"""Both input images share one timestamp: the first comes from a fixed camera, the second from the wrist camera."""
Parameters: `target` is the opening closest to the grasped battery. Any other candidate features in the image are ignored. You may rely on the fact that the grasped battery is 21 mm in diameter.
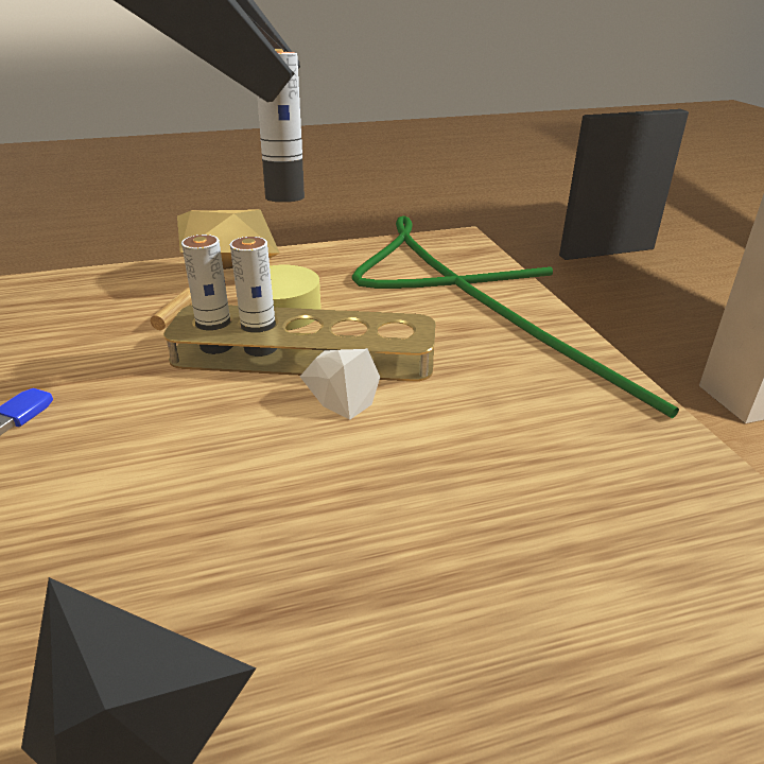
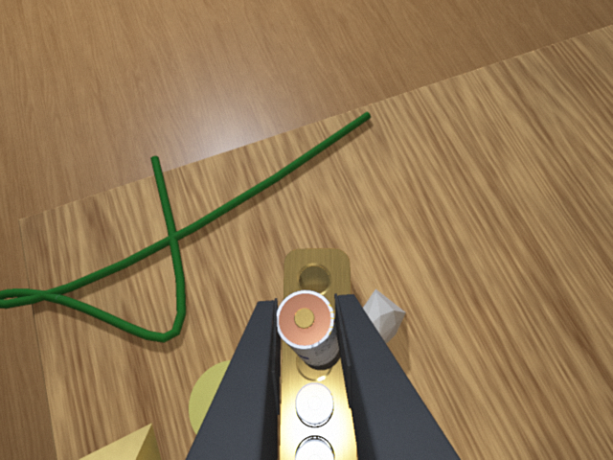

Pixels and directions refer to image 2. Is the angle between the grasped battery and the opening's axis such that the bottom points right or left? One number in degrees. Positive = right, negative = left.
5
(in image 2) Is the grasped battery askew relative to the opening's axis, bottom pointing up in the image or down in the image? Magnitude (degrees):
0 degrees
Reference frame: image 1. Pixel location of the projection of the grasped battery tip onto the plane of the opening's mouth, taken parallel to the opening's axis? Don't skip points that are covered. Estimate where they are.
(295, 327)
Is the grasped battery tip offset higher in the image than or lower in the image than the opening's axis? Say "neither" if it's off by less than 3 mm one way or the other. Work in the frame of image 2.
lower
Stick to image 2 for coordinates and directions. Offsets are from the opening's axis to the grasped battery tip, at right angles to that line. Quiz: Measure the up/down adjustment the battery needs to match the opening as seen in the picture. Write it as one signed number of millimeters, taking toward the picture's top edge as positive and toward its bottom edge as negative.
+4.2 mm
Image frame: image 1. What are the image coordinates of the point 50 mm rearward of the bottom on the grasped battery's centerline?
(278, 97)
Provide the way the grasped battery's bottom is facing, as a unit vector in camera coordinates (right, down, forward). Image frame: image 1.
[-0.01, 0.88, 0.48]
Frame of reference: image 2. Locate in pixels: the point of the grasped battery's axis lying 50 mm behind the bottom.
(310, 329)
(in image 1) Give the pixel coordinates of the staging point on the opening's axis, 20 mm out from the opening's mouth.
(301, 295)
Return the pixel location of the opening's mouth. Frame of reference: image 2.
(314, 361)
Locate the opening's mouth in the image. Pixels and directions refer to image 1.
(303, 325)
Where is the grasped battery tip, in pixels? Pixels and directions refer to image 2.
(321, 348)
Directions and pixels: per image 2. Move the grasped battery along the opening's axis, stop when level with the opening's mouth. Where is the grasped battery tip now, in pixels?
(319, 368)
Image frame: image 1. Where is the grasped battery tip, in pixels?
(285, 198)
